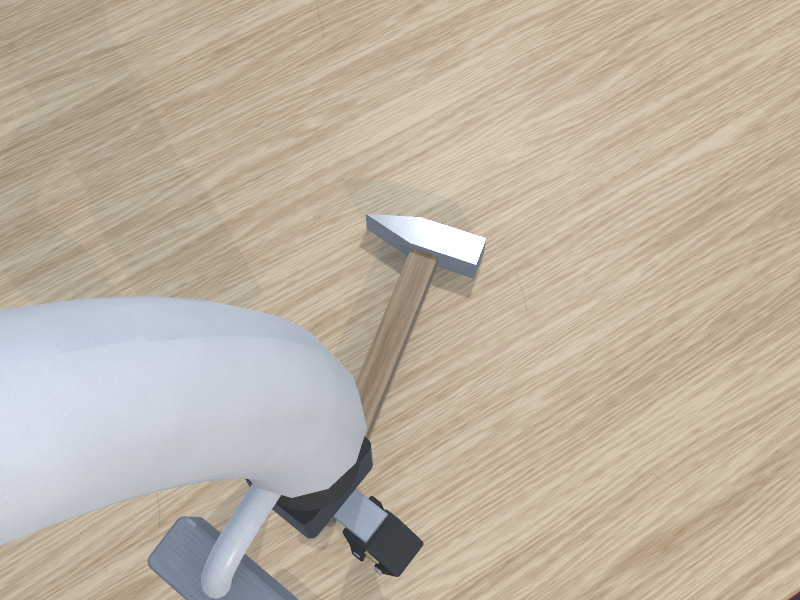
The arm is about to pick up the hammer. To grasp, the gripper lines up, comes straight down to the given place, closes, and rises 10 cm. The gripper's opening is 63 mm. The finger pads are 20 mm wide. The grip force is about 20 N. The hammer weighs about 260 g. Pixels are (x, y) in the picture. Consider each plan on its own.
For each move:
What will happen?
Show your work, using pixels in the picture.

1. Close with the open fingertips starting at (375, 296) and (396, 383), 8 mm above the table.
Way in: a finger hits the hammer at (388, 381).
Answer: A finger hits the hammer on the way in.

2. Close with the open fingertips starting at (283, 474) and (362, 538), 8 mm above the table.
Way in: clear.
The fingers overlap it by 8 mm from their tips.
Width at the pads: 23 mm
Once gripped, the pads press on it about 10° from head-on.
Weight: about 260 g
Center of mass: (426, 260), 178 mm horizontally from the middle of where it's gripped
That's more twist than the pads can resist.
Answer: It swings in the fingers, since they grip too far from its center of mass.

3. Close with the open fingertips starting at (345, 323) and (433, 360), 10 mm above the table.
Way in: clear.
The fingers overlap it by 6 mm from their tips.
Width at the pads: 20 mm
Once gripped, the pads press on it head-on.
Weight: about 260 g
Center of mass: (426, 260), 64 mm horizontally from the middle of where it's gripped
The pads can hold that.
Answer: It's held firmly, and lifts cleanly.

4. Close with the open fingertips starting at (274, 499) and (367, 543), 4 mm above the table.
Way in: clear.
The fingers overlap it by 12 mm from their tips.
Width at the pads: 19 mm
Once gripped, the pads press on it head-on.
Weight: about 260 g
Center of mass: (426, 260), 183 mm horizontally from the middle of where it's gripped
That's more twist than the pads can resist.
Answer: It swings in the fingers, since they grip too far from its center of mass.

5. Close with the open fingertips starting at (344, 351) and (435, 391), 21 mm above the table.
Way in: clear.
Between the pads: nothing. They close 6 mm short of it.
Answer: The fingers miss it, and close on air.

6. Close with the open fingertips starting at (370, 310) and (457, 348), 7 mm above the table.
Way in: clear.
The fingers overlap it by 9 mm from their tips.
Width at the pads: 23 mm
Once gripped, the pads press on it head-on.
Weight: about 260 g
Center of mass: (426, 260), 48 mm horizontally from the middle of where it's gripped
The pads can hold that.
Answer: It's held firmly, and lifts cleanly.
